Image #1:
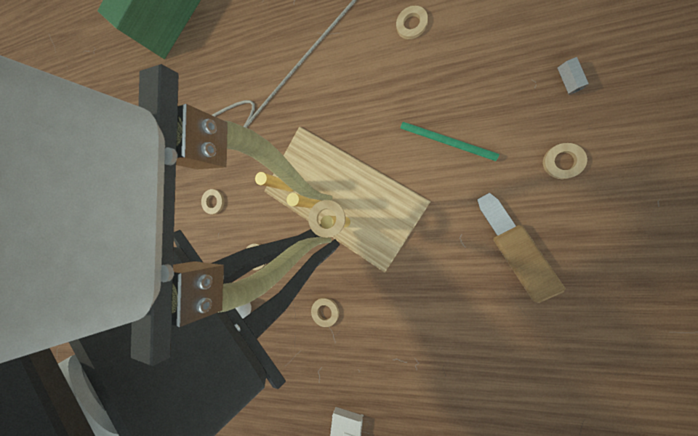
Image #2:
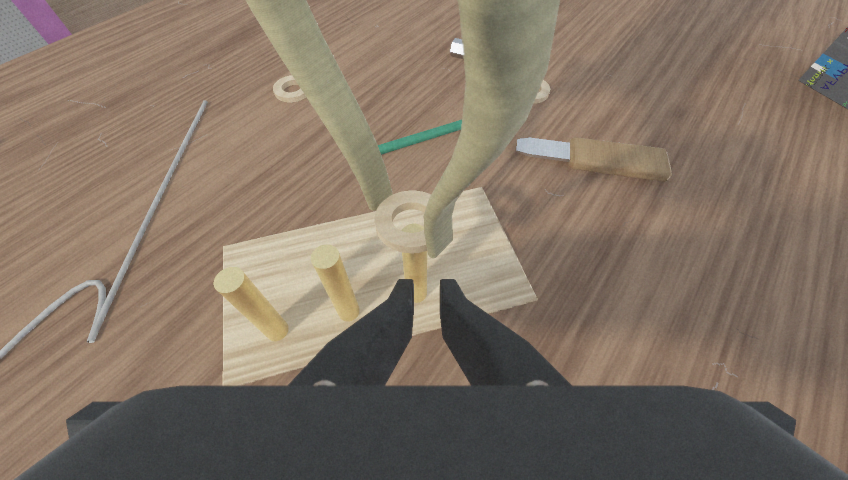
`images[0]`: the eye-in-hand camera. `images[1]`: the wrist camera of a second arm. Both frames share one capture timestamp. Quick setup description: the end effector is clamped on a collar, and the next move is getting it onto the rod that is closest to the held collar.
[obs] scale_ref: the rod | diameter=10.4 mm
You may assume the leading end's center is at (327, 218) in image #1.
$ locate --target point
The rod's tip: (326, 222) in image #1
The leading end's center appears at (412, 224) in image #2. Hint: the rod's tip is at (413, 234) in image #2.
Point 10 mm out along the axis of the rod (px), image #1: (322, 222)
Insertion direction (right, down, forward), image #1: [0.25, 0.01, 0.97]
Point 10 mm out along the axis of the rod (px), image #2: (413, 218)
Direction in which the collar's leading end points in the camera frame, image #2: [-0.01, 0.61, 0.79]
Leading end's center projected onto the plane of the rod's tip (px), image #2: (412, 228)
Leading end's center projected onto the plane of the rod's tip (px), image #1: (329, 219)
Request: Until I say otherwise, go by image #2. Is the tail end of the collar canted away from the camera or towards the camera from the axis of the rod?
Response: Away
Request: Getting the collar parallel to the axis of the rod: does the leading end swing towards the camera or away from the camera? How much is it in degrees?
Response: Away, 4°
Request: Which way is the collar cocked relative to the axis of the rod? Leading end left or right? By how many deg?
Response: Left, 1°
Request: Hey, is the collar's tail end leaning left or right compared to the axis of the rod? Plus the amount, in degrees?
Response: Right, 1°
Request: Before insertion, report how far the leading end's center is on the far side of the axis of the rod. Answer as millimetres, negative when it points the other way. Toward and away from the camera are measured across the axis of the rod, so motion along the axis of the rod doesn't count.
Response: 2.9
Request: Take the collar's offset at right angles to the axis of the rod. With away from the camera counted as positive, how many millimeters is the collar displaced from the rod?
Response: 2.9 mm
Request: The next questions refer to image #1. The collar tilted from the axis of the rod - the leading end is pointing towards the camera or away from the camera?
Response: Away
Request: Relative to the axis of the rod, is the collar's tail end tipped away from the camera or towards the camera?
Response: Towards
